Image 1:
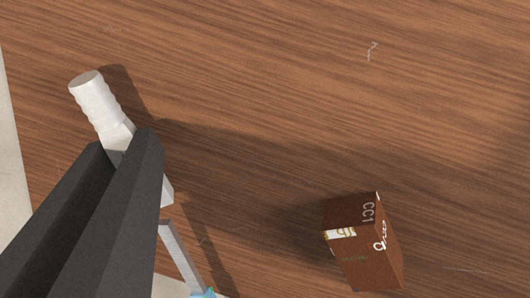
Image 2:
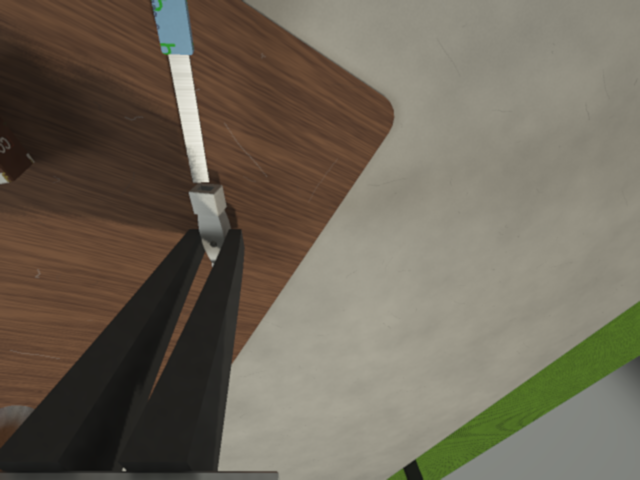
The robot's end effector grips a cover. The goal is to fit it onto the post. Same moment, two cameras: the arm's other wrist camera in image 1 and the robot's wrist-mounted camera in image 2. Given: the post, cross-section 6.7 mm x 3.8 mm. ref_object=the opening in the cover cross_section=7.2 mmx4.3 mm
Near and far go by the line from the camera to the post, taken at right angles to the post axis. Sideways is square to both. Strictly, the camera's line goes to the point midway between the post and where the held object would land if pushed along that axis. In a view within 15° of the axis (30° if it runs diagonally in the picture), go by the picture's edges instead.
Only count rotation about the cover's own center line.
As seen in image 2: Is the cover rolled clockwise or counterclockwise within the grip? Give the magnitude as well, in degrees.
10.5° clockwise
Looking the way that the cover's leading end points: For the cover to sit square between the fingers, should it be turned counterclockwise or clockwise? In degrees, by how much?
10.5° clockwise
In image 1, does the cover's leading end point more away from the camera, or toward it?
Away
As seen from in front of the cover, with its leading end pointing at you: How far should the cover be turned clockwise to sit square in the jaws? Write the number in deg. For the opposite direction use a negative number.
-10.5
